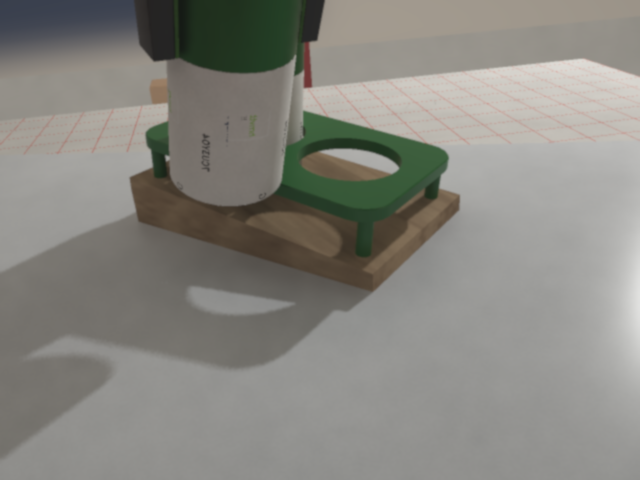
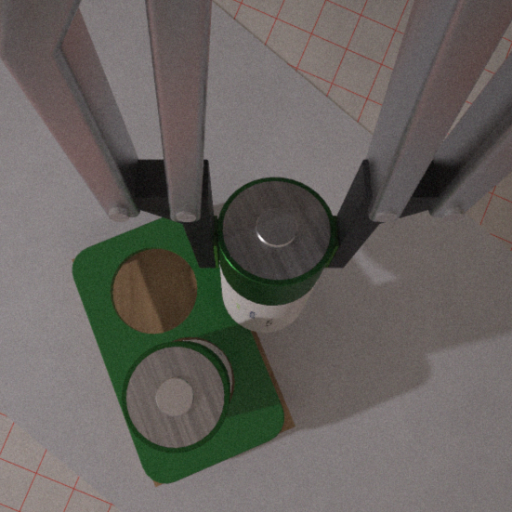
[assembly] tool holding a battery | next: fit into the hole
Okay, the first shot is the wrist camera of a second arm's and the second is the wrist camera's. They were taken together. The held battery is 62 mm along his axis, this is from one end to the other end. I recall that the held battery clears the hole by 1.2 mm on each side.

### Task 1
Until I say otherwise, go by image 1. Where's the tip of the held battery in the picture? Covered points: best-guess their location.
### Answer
(226, 172)
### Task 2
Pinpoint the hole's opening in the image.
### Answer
(349, 157)
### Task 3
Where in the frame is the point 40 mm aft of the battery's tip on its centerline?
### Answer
(232, 44)
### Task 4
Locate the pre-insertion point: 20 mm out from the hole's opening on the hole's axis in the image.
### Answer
(353, 99)
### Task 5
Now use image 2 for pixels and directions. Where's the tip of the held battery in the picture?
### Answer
(263, 291)
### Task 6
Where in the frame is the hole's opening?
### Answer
(153, 289)
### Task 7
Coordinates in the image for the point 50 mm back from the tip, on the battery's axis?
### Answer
(273, 243)
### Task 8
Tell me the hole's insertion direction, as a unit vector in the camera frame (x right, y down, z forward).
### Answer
[0.01, 0.15, 0.99]
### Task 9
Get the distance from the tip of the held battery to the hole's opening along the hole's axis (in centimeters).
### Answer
0.42 cm
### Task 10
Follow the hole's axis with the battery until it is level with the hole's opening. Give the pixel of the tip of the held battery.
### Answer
(263, 292)
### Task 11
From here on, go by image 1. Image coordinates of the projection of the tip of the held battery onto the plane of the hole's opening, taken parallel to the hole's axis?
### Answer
(227, 185)
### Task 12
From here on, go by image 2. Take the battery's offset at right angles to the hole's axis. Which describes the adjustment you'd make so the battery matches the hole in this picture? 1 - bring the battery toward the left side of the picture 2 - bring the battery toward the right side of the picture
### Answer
1
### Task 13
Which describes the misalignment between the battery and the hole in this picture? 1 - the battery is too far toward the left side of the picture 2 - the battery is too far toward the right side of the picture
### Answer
2
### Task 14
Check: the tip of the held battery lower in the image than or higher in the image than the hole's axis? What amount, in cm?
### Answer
lower, 0.11 cm
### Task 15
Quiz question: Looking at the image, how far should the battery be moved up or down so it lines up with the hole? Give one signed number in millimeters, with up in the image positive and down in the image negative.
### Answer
+1.1 mm
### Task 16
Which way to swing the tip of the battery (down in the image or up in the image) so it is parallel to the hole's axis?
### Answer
up
